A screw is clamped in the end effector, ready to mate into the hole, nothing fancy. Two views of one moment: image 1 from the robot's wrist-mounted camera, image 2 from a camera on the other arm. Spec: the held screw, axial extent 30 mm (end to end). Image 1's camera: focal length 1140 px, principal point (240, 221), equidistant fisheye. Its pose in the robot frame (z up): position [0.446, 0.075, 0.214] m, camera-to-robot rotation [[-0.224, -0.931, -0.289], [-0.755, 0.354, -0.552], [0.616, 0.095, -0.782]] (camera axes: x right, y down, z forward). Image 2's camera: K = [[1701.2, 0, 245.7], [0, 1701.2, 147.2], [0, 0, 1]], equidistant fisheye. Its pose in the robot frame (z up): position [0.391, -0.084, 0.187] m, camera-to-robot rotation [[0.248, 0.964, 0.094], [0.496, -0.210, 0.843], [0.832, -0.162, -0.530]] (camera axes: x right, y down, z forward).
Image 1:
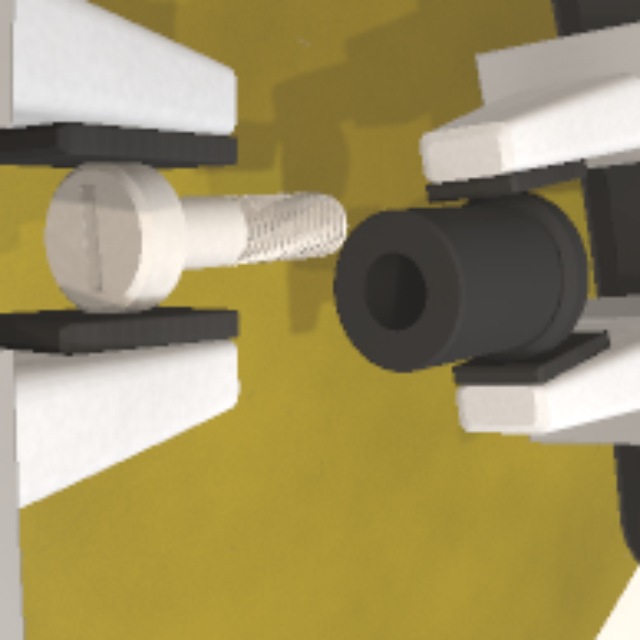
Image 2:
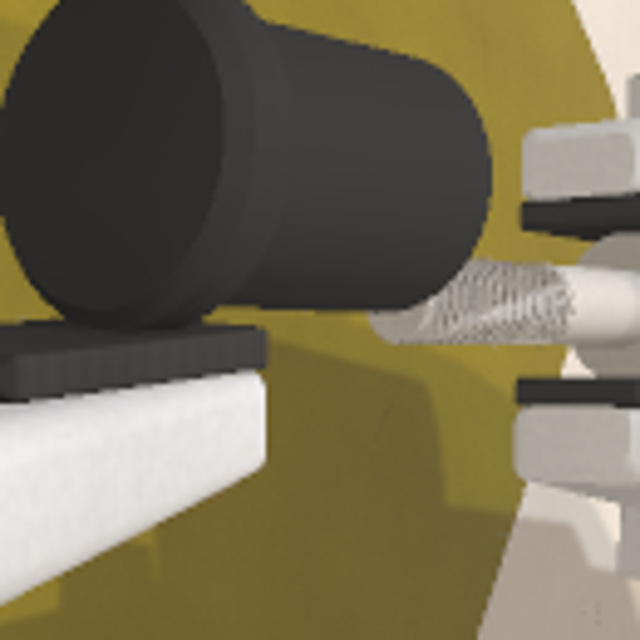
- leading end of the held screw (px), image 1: (322, 224)
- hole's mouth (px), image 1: (394, 291)
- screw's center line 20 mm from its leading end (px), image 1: (181, 233)
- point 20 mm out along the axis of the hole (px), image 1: (251, 311)
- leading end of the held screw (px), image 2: (396, 298)
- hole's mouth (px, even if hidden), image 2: (387, 184)
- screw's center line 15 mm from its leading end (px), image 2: (536, 304)
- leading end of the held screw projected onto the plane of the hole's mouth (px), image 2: (338, 295)
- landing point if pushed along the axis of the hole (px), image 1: (361, 222)

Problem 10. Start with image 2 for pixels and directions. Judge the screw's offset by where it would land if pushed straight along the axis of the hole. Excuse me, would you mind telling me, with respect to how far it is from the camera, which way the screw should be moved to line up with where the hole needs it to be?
Nearer the camera

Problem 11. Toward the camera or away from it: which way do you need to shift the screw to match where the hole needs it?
Toward

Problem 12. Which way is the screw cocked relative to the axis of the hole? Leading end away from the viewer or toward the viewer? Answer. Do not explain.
away

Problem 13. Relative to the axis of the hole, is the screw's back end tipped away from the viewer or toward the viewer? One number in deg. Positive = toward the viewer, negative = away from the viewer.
6

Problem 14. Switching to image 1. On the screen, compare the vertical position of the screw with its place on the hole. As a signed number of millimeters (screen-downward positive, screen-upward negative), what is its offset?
-7 mm

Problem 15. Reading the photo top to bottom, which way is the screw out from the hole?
Toward the top

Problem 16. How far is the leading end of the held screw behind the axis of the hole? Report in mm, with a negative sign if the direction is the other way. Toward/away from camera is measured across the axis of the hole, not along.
3

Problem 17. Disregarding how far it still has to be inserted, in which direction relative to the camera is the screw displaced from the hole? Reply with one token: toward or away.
away
